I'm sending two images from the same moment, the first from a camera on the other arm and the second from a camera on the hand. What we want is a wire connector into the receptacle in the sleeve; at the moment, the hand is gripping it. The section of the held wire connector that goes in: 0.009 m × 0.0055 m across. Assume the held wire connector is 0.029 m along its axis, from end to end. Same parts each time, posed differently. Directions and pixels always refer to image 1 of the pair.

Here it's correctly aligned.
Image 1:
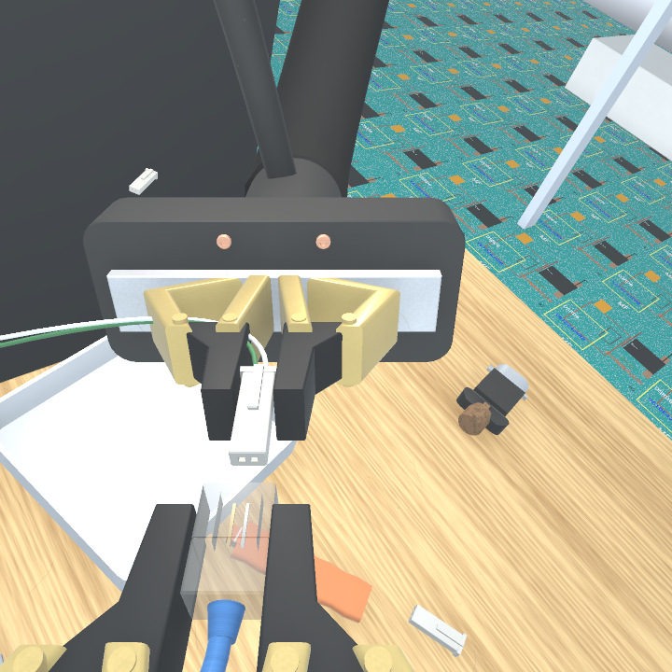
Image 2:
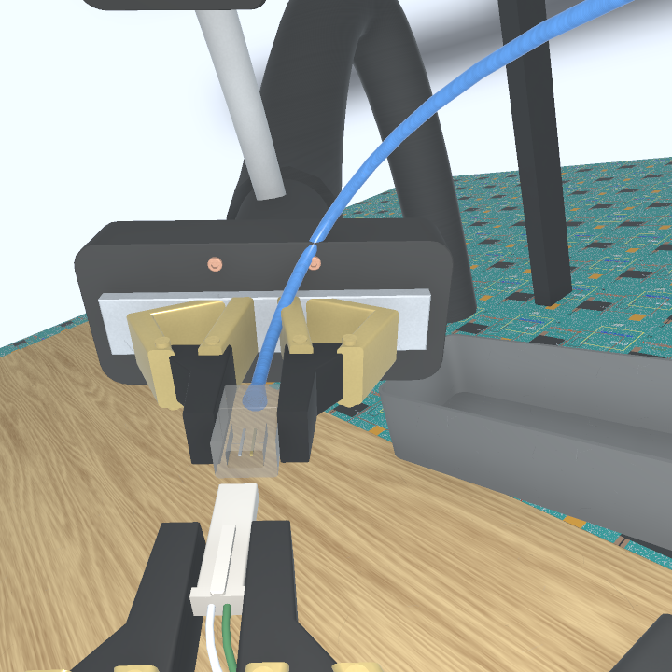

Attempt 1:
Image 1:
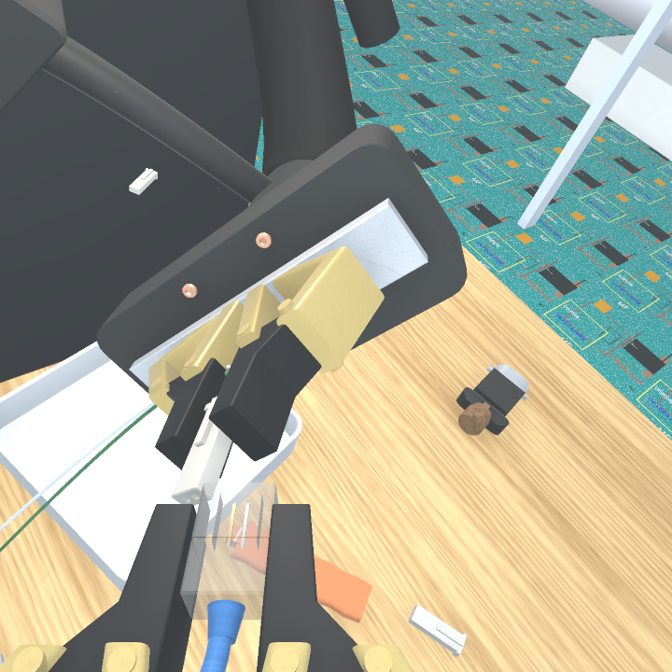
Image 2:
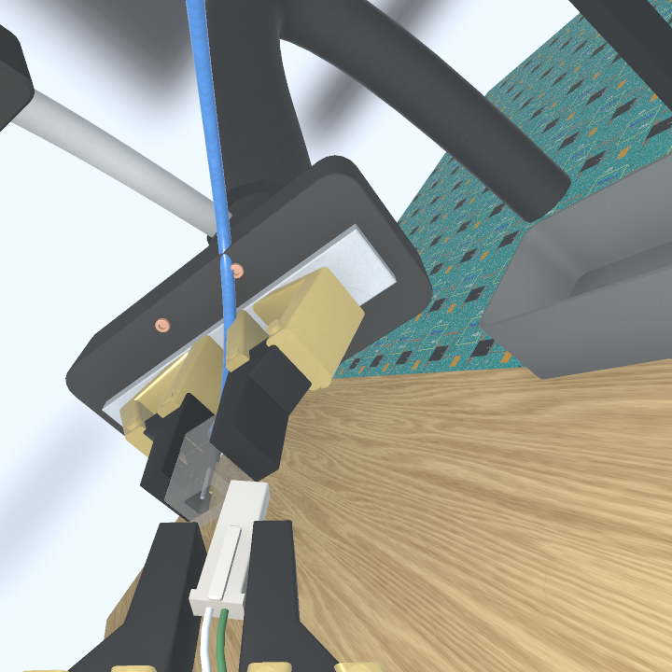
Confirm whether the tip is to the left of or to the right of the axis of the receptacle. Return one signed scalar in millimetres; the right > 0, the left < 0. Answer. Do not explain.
-11.5
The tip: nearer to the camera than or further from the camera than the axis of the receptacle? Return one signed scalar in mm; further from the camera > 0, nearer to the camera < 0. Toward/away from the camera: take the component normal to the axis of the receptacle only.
5.5
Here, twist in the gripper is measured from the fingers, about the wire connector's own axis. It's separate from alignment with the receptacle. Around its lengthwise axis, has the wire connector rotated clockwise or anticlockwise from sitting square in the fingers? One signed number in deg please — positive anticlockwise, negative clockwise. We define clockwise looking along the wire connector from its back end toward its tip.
0
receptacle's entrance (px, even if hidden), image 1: (242, 498)
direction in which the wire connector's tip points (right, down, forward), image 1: [-0.14, 0.66, -0.74]

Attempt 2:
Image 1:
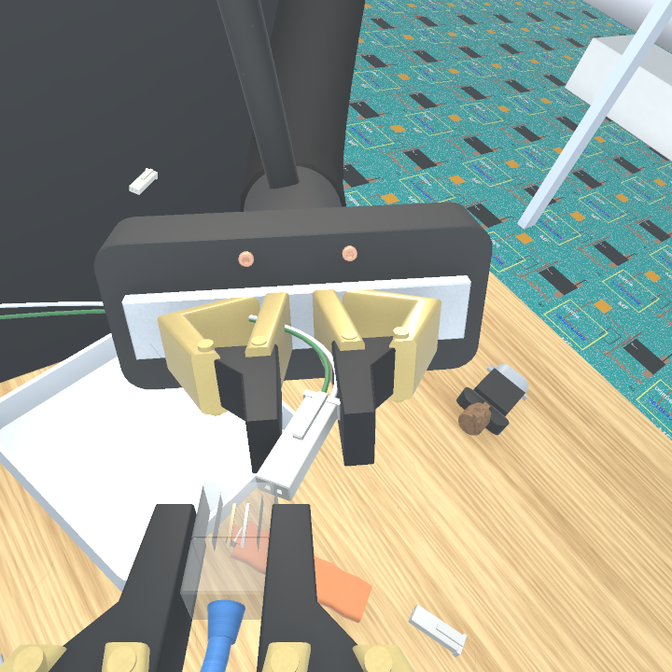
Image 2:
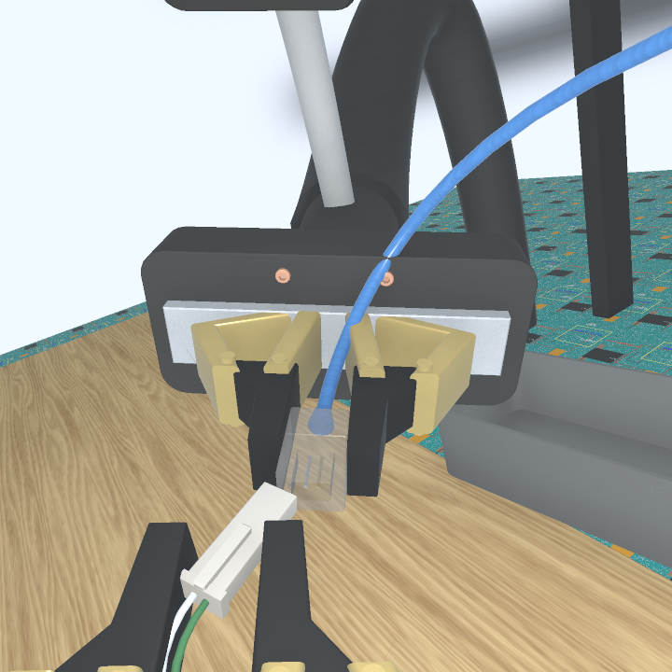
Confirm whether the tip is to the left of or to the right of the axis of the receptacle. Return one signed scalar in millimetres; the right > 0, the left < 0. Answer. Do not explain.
6.6
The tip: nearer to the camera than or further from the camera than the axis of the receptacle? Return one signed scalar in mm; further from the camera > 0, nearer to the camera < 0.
-1.5
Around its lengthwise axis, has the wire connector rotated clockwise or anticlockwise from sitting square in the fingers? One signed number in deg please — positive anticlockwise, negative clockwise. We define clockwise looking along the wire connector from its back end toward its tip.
-2
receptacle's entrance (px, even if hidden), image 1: (242, 498)
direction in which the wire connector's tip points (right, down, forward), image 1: [-0.40, 0.61, -0.69]

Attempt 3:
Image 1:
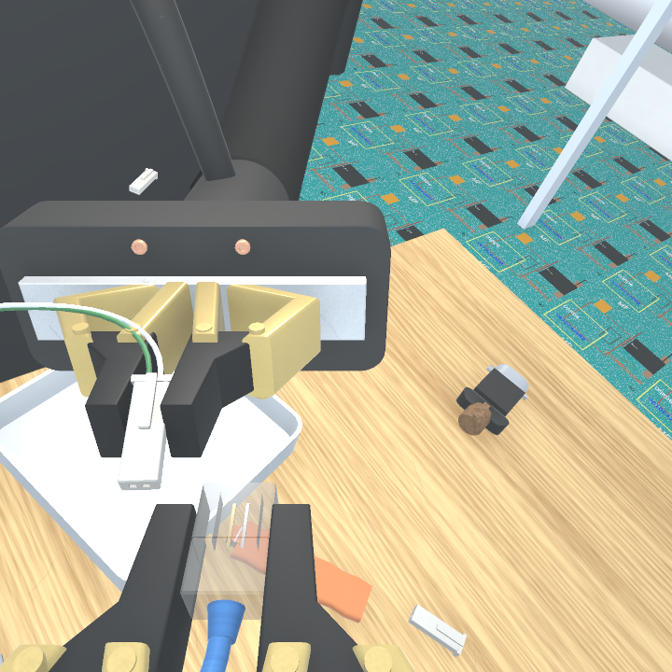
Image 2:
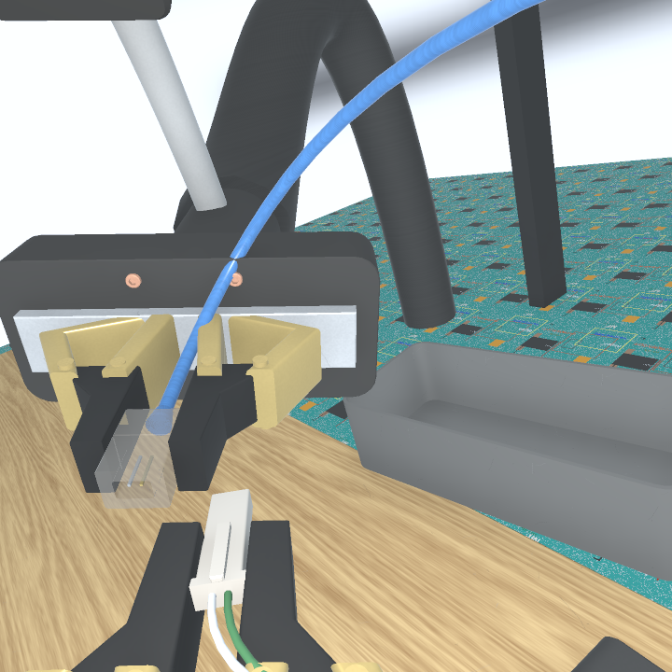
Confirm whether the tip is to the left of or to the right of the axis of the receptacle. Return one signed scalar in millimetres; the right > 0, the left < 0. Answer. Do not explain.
-23.3
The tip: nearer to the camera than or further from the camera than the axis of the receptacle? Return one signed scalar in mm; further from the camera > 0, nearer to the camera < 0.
7.5
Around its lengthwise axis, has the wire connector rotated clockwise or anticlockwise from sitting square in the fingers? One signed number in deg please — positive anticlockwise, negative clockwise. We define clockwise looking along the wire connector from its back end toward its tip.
6
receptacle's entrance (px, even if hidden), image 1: (242, 498)
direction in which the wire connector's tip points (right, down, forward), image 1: [0.08, 0.80, -0.60]

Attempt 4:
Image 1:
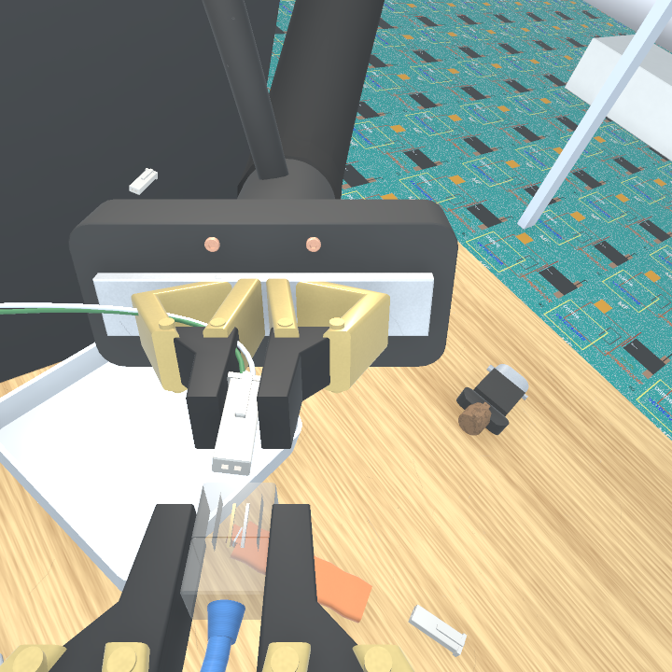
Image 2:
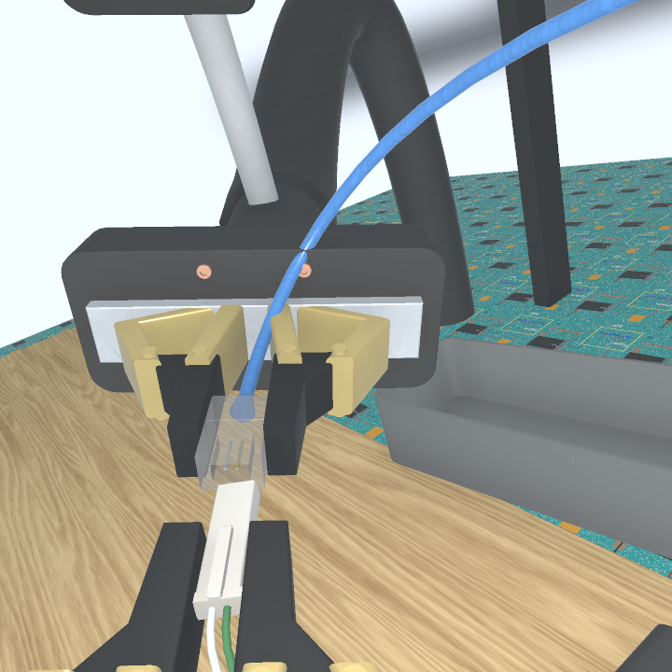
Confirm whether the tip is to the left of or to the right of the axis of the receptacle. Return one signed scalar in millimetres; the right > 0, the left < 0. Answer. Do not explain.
-3.6
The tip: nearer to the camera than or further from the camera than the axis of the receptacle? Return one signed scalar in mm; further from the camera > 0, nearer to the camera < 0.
-1.1
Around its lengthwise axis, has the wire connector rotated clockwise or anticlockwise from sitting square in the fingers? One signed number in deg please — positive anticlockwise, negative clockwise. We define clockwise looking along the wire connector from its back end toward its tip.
10
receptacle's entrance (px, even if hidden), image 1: (242, 498)
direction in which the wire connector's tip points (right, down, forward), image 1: [0.00, 0.63, -0.78]

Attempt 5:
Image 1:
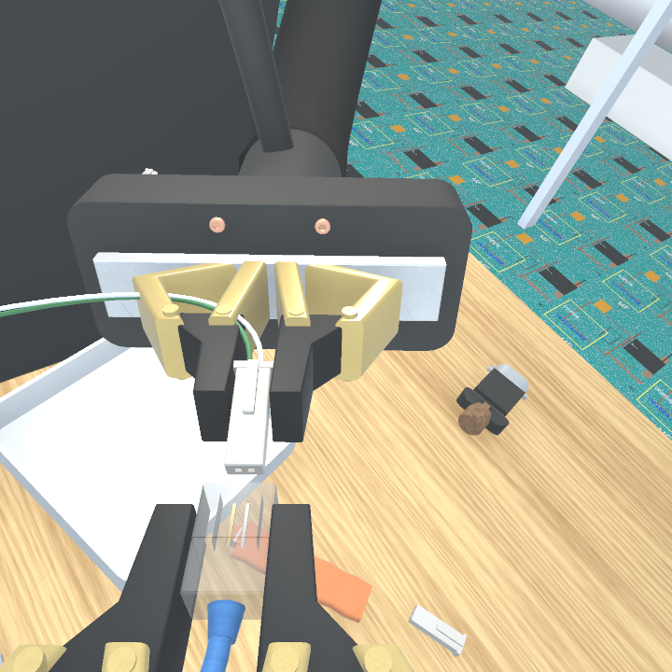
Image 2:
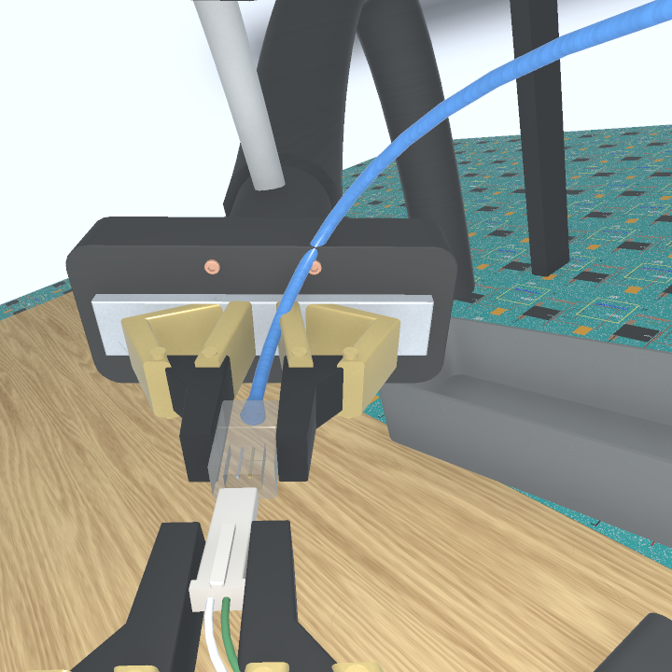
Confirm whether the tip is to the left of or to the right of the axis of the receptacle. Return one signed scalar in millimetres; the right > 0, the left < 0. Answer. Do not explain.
-0.4
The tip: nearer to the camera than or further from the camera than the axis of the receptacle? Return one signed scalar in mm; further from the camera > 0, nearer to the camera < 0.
-2.1
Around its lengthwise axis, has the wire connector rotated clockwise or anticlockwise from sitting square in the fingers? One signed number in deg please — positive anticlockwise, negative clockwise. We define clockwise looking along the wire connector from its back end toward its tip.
0
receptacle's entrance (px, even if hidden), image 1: (242, 498)
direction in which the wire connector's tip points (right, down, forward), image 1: [0.00, 0.79, -0.61]
